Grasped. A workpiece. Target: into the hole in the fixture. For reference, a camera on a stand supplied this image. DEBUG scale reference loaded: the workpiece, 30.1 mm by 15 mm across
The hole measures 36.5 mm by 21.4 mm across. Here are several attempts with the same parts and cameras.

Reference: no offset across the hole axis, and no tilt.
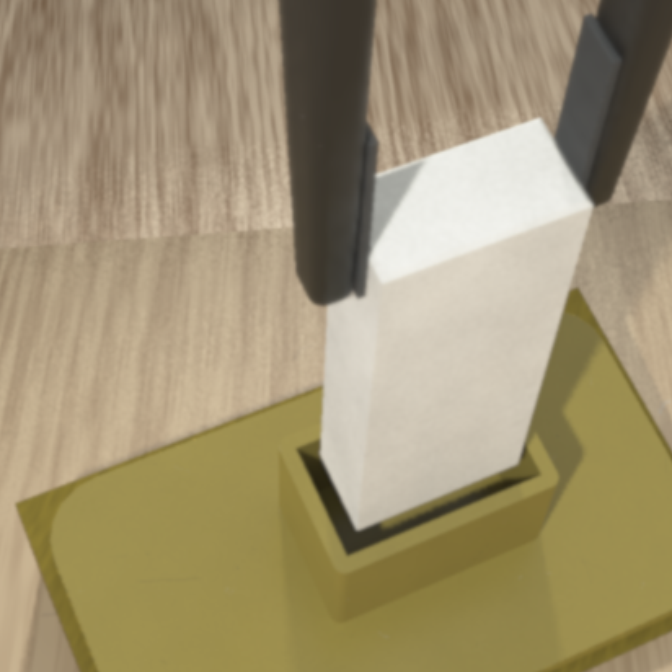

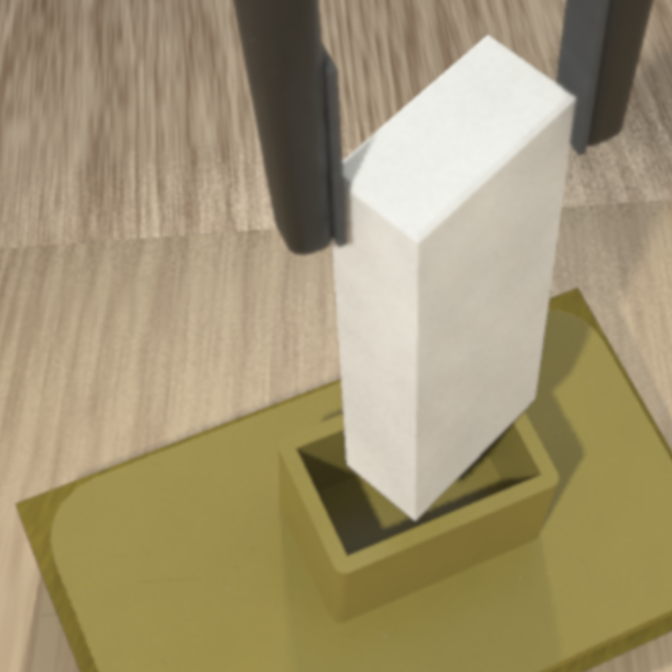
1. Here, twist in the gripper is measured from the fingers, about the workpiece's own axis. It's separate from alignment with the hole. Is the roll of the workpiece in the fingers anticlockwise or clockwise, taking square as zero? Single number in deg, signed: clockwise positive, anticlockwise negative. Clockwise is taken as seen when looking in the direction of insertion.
-23

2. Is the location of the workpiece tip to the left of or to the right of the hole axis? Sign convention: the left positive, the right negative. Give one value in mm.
-3

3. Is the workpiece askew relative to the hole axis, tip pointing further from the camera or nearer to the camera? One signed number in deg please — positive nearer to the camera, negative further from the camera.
1
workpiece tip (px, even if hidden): (442, 433)
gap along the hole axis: 9 mm

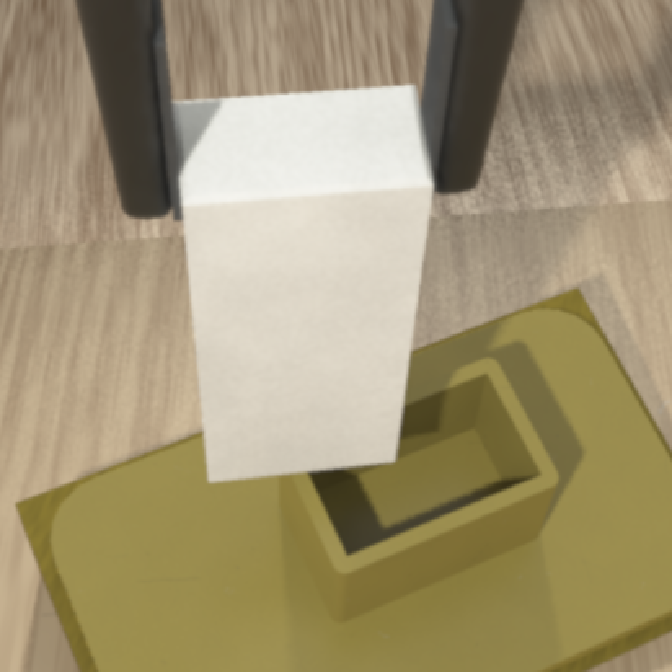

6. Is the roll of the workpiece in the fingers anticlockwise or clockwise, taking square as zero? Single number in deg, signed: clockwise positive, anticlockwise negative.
0

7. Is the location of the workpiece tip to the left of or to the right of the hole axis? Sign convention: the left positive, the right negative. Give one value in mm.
21

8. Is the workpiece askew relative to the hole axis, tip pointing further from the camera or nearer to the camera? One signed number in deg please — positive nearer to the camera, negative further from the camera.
0
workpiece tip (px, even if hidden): (297, 432)
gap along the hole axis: 11 mm

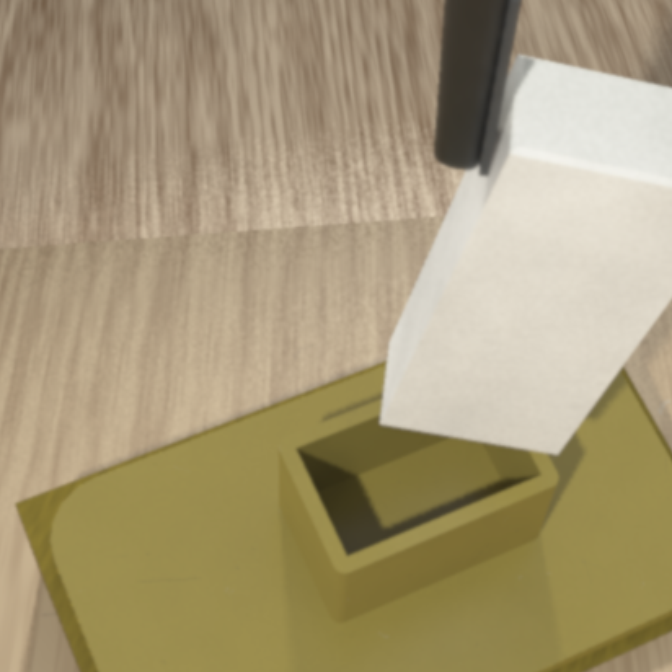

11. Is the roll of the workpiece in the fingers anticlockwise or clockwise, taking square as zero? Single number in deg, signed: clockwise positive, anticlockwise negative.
0

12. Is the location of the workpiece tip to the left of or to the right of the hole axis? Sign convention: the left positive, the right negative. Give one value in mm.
-7
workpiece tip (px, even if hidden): (472, 400)
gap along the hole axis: 13 mm

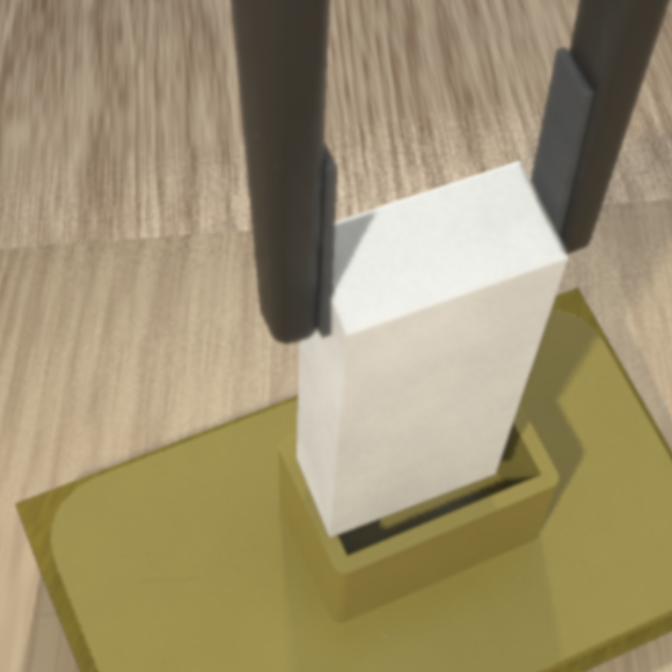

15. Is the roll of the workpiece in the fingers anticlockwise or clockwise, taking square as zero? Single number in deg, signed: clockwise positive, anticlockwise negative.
0

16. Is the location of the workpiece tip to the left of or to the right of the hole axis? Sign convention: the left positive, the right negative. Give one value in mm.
4

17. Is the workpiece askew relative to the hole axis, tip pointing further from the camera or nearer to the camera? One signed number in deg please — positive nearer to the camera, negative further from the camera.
-4
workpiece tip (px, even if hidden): (396, 467)
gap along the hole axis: 1 mm

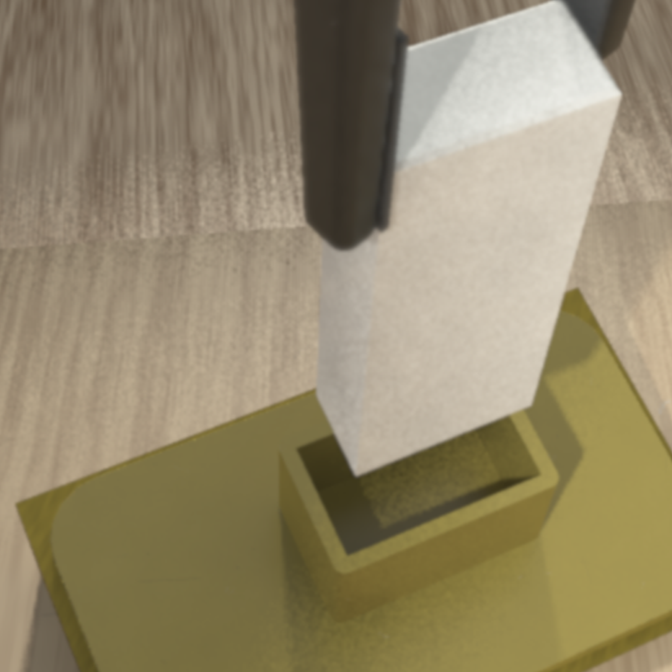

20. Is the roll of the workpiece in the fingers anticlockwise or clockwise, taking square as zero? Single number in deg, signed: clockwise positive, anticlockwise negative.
18

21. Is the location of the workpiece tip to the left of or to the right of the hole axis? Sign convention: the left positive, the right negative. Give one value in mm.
1

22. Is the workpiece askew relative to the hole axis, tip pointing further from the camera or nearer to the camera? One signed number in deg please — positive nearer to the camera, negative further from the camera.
0
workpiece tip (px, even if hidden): (424, 402)
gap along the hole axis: 27 mm

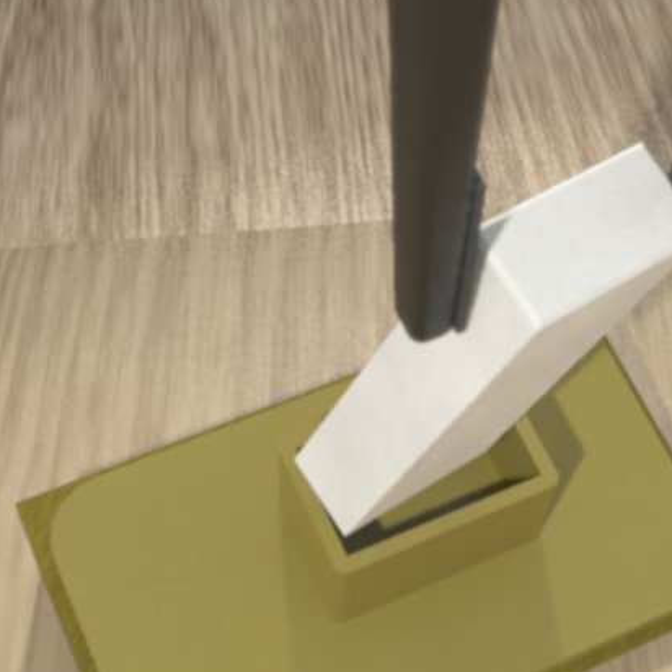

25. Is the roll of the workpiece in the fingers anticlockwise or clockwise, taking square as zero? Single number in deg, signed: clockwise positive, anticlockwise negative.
-10

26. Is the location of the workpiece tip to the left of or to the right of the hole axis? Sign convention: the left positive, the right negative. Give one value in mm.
5

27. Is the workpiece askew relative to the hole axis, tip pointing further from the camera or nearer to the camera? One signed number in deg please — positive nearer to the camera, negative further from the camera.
-1
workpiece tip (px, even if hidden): (390, 456)
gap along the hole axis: 6 mm

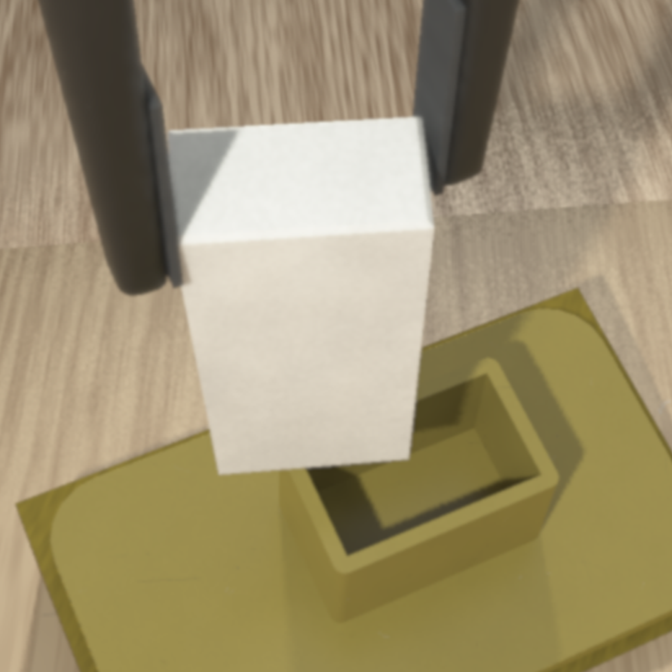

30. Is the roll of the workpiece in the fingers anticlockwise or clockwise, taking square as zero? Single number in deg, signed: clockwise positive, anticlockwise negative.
19

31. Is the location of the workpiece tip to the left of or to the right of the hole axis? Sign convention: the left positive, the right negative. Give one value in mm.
18

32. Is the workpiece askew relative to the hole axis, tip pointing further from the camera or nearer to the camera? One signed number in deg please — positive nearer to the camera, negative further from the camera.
-5
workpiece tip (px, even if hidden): (311, 424)
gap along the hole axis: 15 mm
